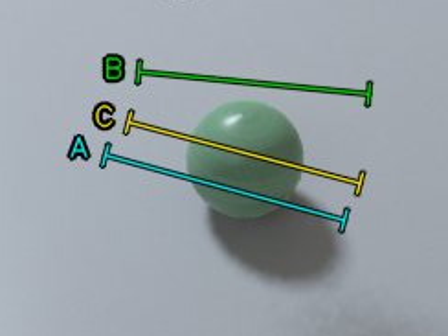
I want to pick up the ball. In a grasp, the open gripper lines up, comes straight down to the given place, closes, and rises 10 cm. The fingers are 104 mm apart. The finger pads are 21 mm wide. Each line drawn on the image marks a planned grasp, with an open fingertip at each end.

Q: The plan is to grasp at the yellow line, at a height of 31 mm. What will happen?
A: It's held firmly, and lifts cleanly.
